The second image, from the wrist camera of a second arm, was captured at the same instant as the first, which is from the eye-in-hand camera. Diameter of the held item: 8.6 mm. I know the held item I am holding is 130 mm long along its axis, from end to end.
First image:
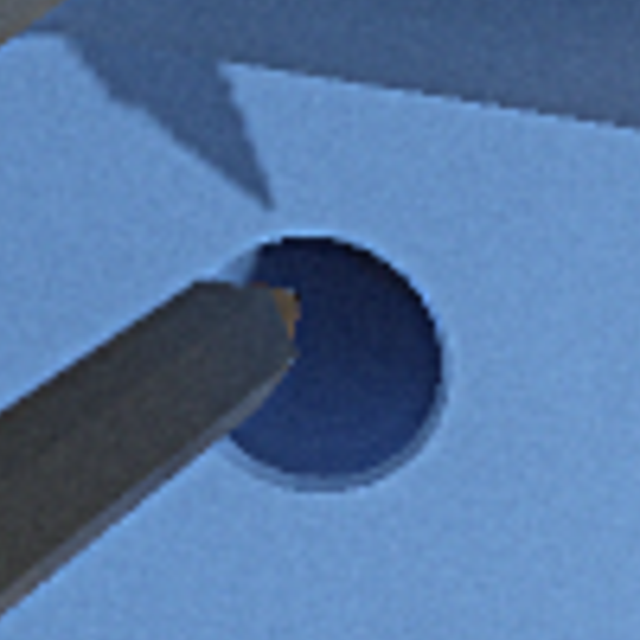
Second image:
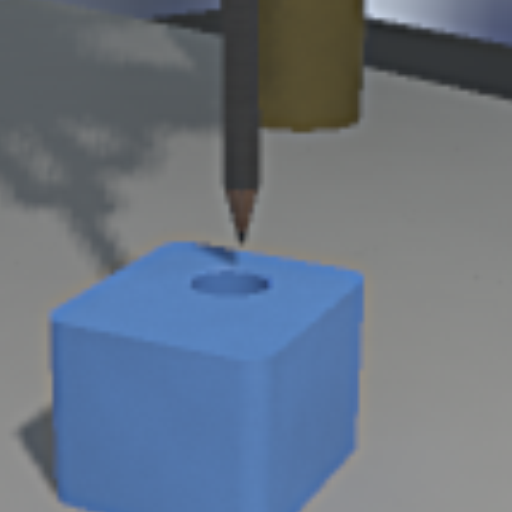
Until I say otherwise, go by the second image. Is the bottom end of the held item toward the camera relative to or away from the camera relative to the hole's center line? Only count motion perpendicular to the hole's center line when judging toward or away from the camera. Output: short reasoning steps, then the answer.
The second image: leading end at (241, 244), hole at (229, 281)
The first image: leading end at (292, 295), hole at (312, 361)
Let g be the gap along the axis, d the offset away from the second image's camera, and s the offset to the right in the second image
s ≈ 2.4 mm
In the second image it looks 7.8 mm out along the axis: 0.94 g + 0.35 d = 7.8
In the first image it looks -3.5 mm across the axis (right is positive): -0.81 d + 0.58 s = -3.5
Solving: g = 6.0 mm, d = 6.0 mm
=> Away
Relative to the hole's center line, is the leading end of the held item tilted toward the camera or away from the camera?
Toward
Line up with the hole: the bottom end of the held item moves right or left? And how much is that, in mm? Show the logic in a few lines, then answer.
Leading end at (241, 244), hole at (229, 281)
Gap along the axis ≈ 6.1 mm
Pushed straight in, it lands at (241, 271)
Its miss has a component of 11.2 px right
Scale that way ≈ 4.72 px/mm
Offset = 11.2 / 4.72 = 2.4 mm
=> 2.4 mm left
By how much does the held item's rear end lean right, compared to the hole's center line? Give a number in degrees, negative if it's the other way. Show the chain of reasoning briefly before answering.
Leading end at (241, 244)
30 mm back along its center line: (240, 106)
If it were straight, that would be at (244, 108)
The difference has a component of 4.1 px left
At about 4.83 px/mm, that's 4.1 / 4.83 = 0.8 mm
Its rear end leans asin(0.8 / 30) = 2° that way, so its leading end points right
=> -2
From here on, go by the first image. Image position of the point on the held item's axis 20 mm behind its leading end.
(187, 374)
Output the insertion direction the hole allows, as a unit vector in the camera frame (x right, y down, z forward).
[0.03, -0.24, 0.97]
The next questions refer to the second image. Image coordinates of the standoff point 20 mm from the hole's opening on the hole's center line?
(231, 190)
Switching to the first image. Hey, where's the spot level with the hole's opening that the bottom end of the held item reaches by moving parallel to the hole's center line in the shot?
(316, 267)
